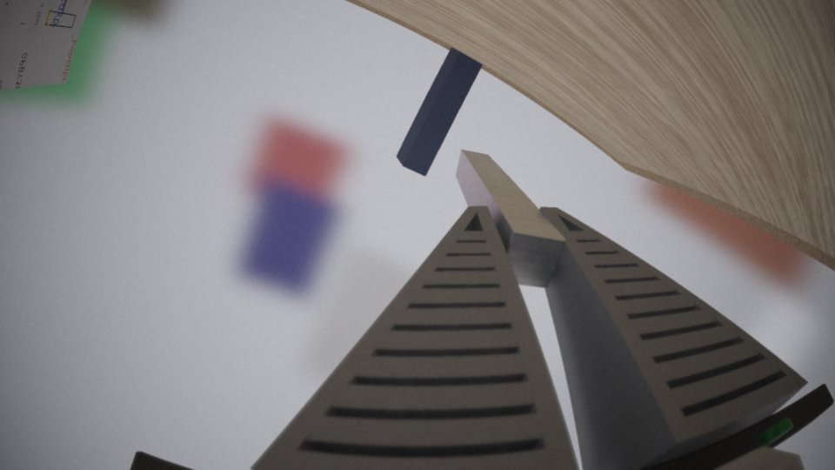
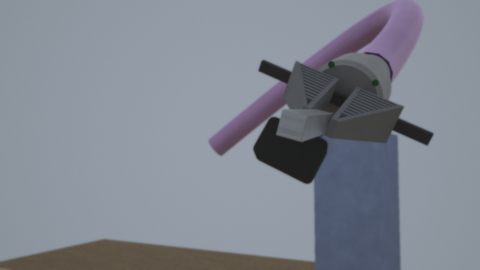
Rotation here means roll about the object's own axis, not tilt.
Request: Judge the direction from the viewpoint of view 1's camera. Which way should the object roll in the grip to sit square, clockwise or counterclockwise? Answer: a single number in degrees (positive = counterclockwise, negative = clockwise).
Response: 10
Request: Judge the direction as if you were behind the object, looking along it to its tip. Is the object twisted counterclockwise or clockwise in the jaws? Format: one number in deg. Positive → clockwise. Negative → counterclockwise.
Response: 10
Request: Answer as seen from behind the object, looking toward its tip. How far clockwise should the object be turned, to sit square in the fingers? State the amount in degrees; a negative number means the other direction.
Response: -10
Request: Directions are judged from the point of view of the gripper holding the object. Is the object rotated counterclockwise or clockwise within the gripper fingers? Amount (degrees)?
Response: clockwise, 10 degrees
